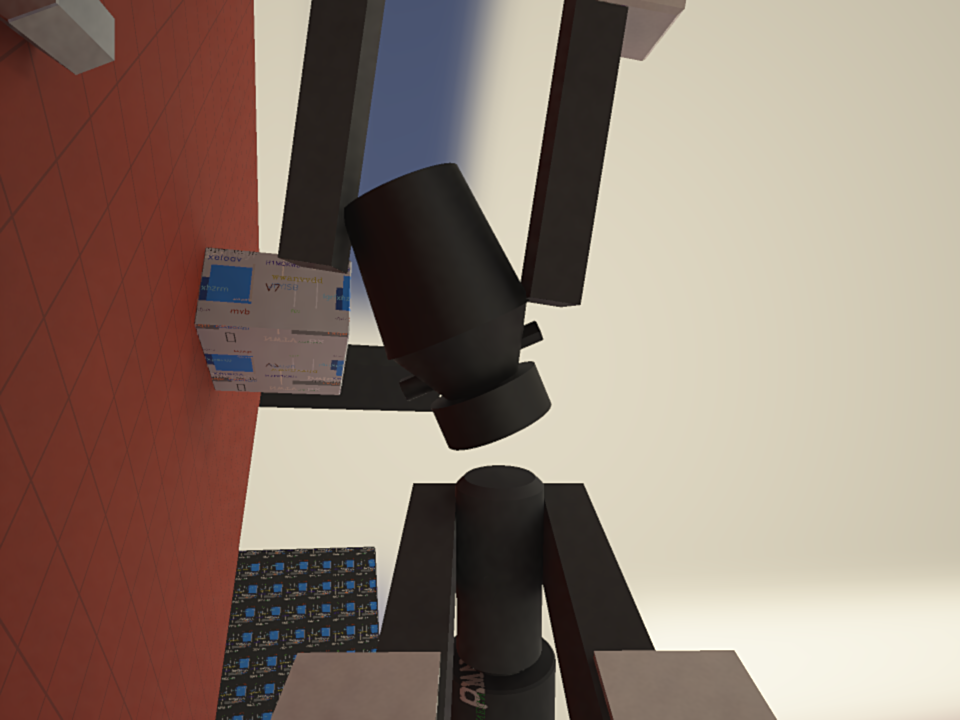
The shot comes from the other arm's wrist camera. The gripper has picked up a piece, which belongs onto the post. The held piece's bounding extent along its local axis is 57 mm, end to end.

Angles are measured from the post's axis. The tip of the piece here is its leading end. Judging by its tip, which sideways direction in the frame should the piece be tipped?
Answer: Left
